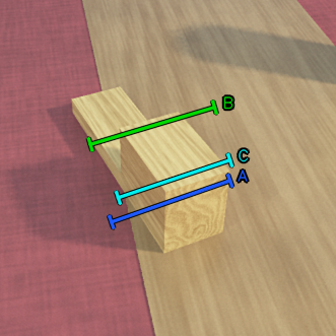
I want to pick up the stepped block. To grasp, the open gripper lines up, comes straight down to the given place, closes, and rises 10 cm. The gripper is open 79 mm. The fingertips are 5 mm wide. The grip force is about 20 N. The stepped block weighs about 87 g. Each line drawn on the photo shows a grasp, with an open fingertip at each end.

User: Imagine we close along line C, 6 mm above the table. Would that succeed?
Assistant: Yes.
